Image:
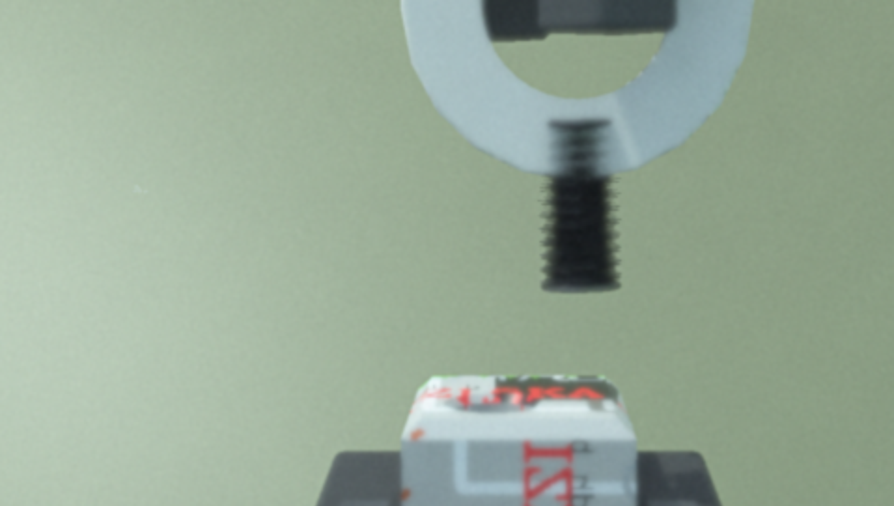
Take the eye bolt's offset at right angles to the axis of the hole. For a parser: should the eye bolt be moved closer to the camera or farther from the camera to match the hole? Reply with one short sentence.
It should be moved farther from the camera.

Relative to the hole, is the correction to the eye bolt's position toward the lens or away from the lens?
Away from the lens

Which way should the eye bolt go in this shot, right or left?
It should go left.
